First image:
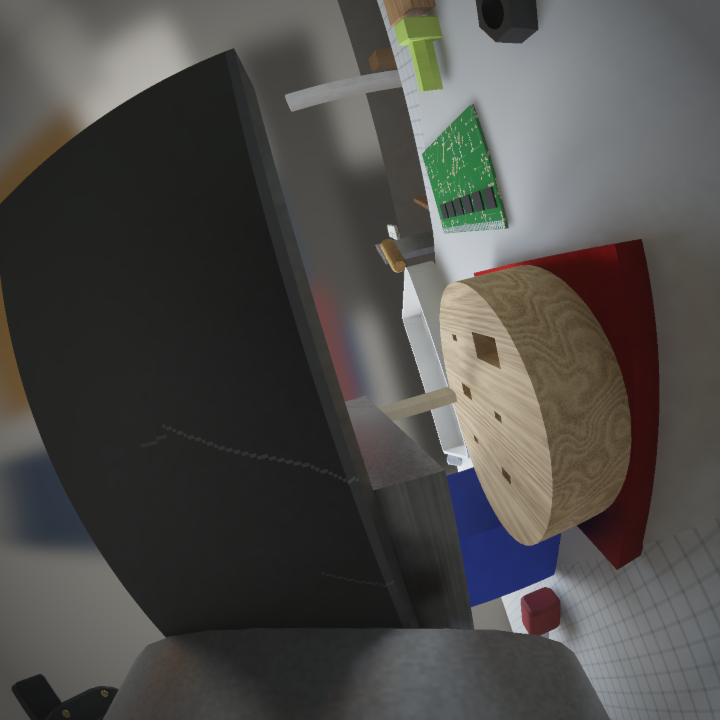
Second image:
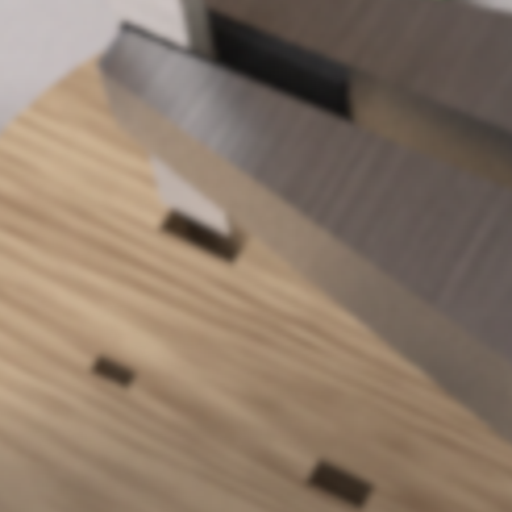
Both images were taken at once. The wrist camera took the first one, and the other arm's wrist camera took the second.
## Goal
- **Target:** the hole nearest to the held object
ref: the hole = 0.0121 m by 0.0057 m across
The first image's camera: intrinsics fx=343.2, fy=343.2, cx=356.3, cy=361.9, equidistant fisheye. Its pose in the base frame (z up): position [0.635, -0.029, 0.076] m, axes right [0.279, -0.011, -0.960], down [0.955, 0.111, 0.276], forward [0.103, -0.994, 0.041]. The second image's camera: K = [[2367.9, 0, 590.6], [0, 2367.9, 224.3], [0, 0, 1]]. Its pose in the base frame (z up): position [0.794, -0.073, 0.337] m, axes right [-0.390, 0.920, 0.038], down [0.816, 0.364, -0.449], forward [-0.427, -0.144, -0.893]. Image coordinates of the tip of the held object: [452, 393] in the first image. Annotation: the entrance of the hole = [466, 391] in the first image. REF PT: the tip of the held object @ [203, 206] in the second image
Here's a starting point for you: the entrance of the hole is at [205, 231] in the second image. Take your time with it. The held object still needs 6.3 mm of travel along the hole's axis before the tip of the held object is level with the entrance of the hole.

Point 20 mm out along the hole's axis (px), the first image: [423, 404]
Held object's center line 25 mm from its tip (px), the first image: [397, 410]
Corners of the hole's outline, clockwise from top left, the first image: [461, 381], [469, 388], [472, 401], [463, 393]
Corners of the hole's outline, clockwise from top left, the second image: [178, 197], [253, 233], [232, 265], [157, 229]
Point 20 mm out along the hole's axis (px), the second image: [189, 163]
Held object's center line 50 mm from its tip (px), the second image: [159, 14]
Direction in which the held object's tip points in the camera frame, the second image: [-0.04, 0.45, 0.89]
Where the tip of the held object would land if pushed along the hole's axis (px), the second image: [207, 226]
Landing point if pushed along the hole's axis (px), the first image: [466, 389]
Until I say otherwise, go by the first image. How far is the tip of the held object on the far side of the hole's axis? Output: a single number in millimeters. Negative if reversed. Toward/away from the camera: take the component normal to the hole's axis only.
-0.2
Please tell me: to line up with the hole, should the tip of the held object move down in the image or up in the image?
Down
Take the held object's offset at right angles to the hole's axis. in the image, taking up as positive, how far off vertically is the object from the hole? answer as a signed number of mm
+0.7 mm
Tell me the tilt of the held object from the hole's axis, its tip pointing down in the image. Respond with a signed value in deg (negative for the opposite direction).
0
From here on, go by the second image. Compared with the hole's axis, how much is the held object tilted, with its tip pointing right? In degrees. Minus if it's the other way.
0
